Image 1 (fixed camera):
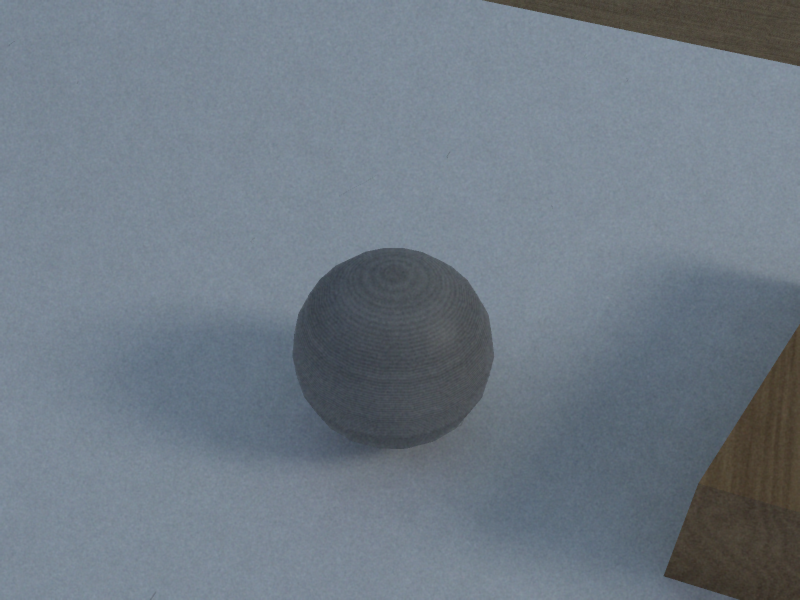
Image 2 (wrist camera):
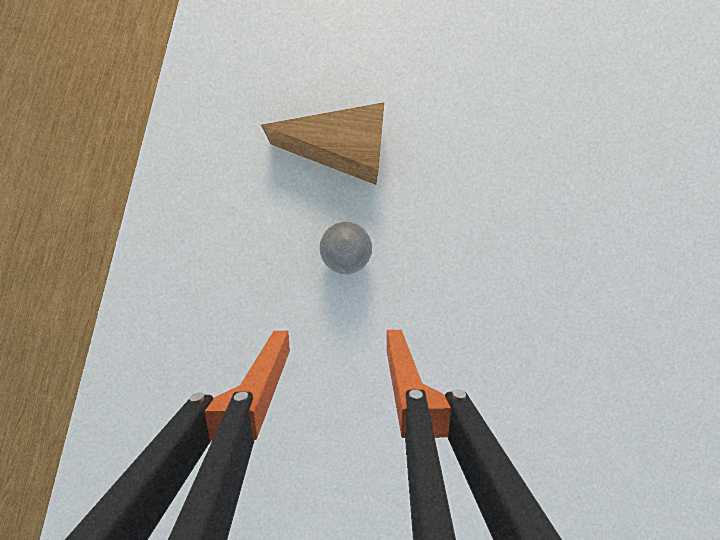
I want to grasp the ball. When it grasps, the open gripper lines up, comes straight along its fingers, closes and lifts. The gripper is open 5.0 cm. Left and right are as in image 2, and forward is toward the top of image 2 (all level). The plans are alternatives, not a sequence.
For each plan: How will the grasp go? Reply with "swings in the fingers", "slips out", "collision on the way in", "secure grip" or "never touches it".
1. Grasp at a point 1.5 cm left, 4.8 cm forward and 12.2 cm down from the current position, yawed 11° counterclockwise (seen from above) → collision on the way in
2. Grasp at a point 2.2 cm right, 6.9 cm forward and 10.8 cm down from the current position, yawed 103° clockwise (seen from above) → slips out
